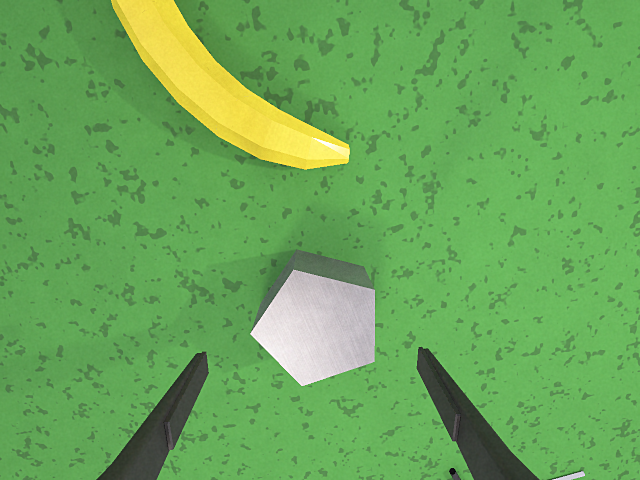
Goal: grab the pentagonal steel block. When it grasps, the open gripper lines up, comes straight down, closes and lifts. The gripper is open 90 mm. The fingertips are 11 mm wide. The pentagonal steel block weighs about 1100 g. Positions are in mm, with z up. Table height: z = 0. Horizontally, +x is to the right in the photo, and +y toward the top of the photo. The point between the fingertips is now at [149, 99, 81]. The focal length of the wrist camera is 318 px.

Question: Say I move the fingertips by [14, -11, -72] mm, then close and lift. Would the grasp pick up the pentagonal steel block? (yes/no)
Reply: no

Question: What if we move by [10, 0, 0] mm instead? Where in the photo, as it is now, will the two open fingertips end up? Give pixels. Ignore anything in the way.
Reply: [230, 361] and [439, 356]

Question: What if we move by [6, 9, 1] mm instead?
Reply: [219, 344] and [432, 340]
